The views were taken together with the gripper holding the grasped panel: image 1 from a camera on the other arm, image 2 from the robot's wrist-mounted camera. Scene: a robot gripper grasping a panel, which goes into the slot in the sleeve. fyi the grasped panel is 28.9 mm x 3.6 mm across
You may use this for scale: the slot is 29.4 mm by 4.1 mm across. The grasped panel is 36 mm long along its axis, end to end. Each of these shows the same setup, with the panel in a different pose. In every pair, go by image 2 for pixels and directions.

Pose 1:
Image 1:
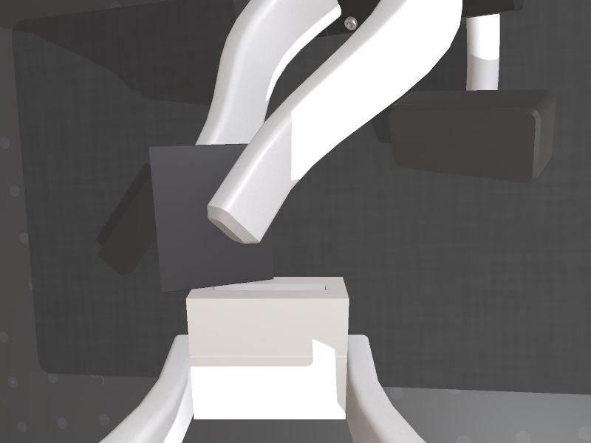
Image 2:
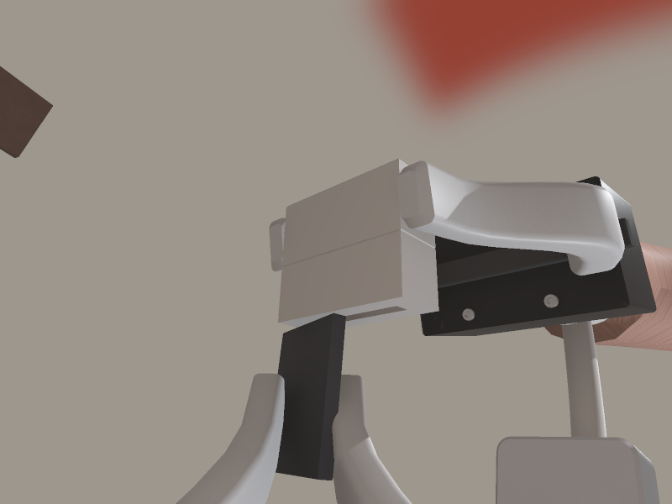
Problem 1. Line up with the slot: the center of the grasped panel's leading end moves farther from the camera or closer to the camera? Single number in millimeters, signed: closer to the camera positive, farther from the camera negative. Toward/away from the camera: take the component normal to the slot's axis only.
8
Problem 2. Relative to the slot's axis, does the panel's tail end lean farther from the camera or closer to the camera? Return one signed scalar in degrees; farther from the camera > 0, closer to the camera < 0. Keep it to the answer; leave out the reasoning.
-1
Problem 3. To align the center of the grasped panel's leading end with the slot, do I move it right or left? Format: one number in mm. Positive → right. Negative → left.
11
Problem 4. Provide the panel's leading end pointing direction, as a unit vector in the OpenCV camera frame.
[0.09, -0.92, 0.39]

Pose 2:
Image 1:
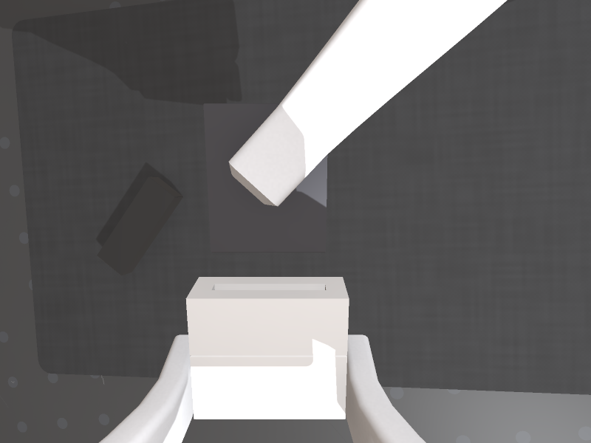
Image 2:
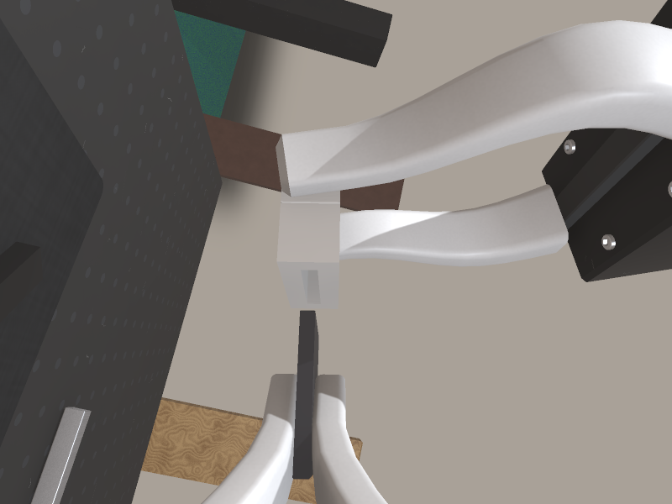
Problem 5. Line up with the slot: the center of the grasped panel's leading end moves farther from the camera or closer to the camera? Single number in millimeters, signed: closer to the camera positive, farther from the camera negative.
0
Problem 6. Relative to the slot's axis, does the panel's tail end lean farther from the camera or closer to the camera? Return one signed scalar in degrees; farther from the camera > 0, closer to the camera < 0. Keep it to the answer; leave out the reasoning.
0
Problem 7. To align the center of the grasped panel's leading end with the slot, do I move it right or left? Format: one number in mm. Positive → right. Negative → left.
0
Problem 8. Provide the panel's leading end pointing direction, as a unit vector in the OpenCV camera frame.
[0.02, -0.92, 0.38]

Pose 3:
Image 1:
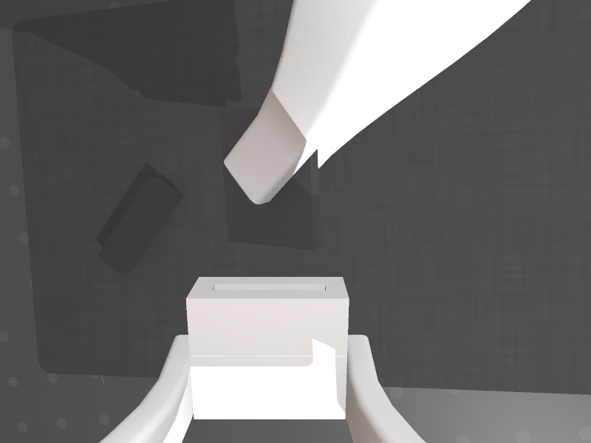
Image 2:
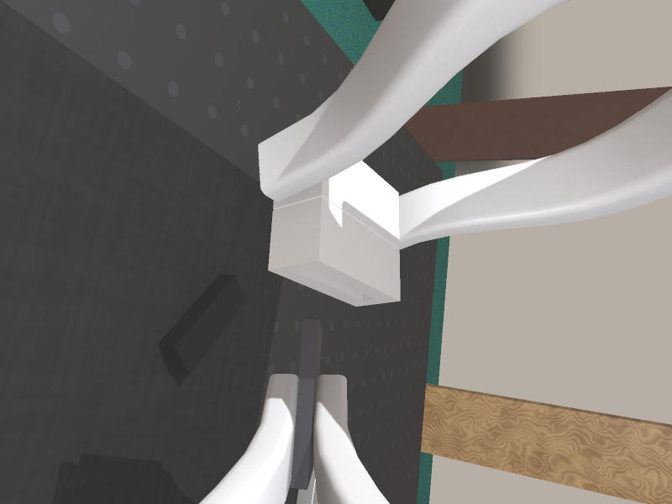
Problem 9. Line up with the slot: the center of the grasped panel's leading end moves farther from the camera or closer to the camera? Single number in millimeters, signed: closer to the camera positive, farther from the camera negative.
4
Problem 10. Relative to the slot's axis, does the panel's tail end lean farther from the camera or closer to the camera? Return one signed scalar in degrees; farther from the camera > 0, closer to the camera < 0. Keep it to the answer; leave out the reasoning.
5
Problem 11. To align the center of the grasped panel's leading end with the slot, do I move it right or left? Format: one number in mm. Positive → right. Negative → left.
6
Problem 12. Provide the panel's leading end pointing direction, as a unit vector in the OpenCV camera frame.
[0.06, -0.96, 0.26]

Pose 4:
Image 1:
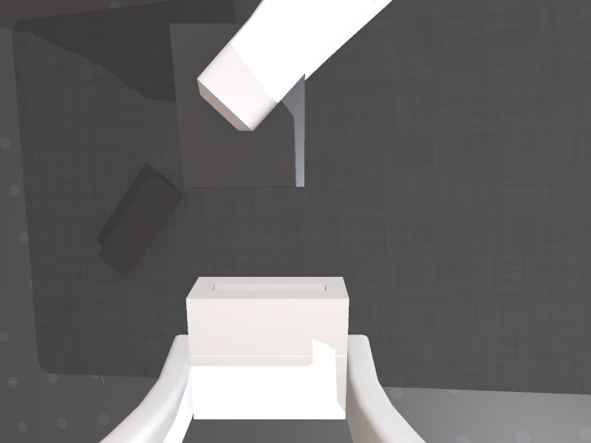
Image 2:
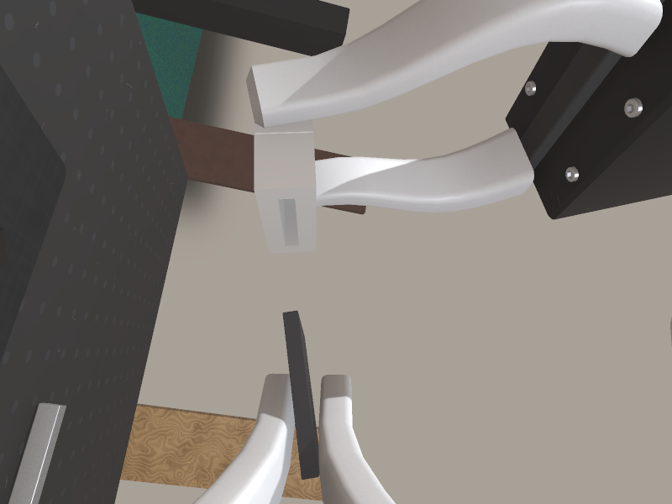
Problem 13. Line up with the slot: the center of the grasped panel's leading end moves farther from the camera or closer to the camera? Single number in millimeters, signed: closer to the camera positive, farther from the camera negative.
6
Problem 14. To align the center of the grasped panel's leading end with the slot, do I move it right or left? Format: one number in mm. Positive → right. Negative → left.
-1
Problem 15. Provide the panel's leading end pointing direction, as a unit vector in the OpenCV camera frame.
[-0.15, -0.92, 0.37]

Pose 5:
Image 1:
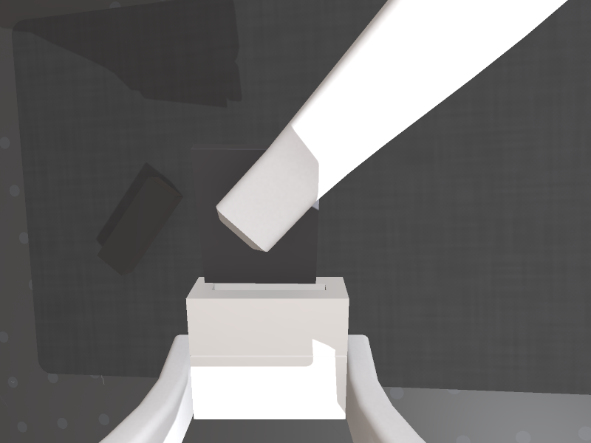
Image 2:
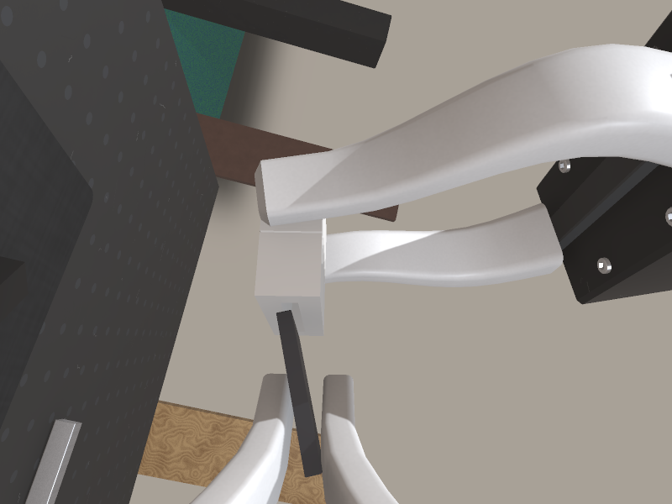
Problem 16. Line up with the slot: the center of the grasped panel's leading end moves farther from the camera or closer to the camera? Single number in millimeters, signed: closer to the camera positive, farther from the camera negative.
2
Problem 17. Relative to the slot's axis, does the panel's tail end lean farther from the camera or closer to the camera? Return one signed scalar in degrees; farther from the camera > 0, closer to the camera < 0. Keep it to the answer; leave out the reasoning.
-2
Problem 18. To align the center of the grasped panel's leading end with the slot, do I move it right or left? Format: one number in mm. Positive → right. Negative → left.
1
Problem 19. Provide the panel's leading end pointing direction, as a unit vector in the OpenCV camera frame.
[-0.21, -0.90, 0.38]

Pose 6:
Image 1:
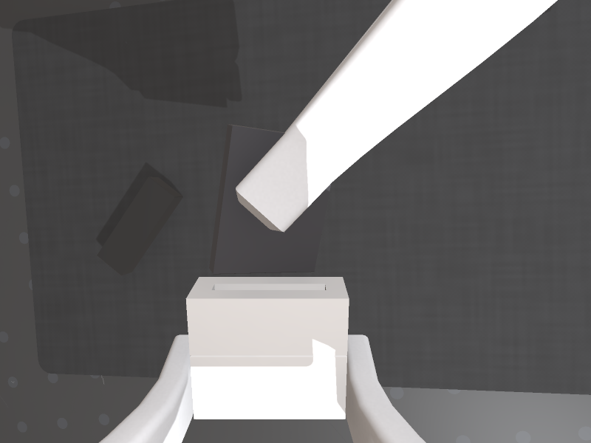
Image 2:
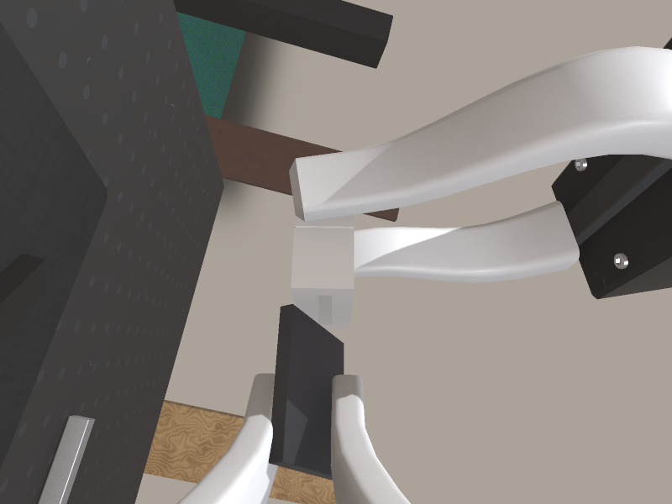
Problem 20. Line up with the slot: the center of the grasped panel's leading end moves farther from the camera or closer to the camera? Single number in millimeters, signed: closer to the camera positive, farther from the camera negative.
2
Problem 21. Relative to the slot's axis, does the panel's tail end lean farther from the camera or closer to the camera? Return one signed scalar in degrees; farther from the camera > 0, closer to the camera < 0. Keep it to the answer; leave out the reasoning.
-10
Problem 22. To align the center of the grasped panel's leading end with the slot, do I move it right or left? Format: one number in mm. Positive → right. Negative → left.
2
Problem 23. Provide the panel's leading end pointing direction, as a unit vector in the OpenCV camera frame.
[0.01, -0.85, 0.53]
